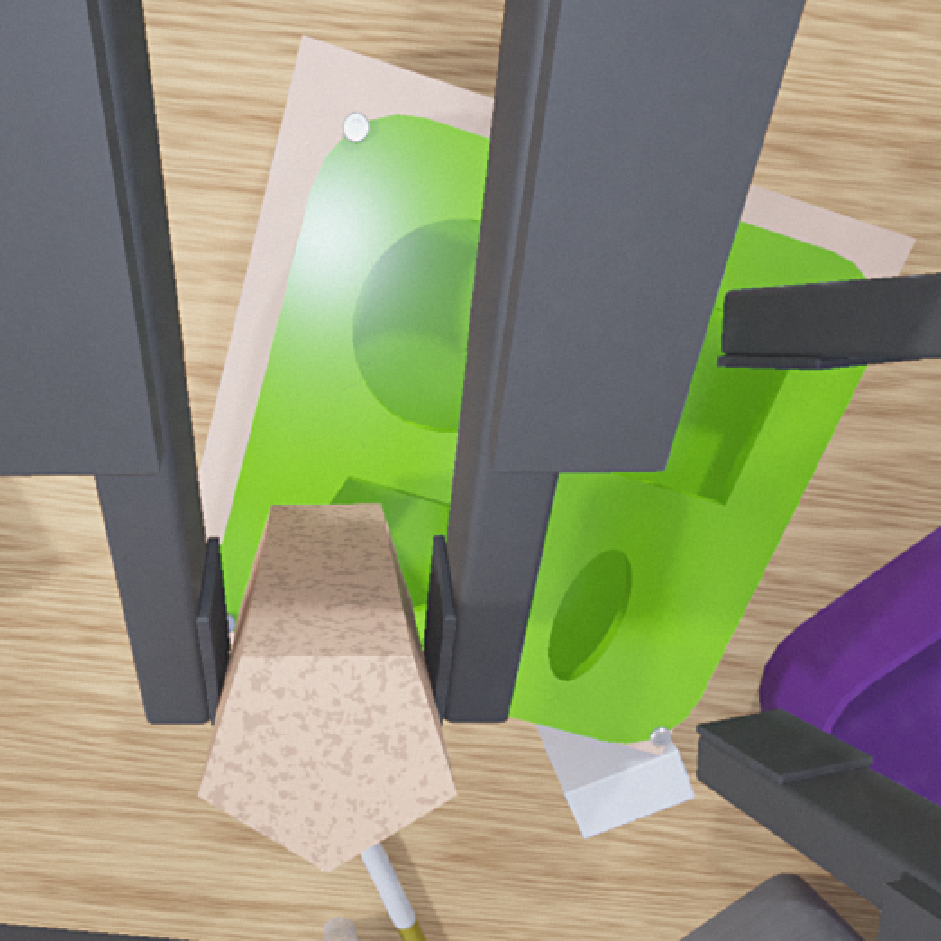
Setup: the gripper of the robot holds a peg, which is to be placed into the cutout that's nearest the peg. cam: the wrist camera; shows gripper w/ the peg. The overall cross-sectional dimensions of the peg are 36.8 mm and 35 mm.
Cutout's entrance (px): (379, 559)
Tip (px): (326, 575)
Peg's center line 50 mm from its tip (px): (326, 676)
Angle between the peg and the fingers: 68.3°
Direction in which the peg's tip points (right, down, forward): [0.01, -0.40, 0.92]
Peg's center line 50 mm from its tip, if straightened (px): (326, 676)
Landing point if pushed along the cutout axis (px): (326, 547)

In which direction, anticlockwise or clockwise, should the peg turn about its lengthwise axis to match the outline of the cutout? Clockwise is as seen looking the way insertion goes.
Clockwise

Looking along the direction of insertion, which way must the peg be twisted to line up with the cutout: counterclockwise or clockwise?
clockwise

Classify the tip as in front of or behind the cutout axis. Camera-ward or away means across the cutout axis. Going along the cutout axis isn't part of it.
In front

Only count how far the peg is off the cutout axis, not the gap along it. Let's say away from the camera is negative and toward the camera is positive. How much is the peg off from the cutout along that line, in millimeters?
+4.1 mm

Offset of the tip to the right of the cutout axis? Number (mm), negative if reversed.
-12.1

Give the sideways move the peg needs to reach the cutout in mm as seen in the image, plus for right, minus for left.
+12.1 mm
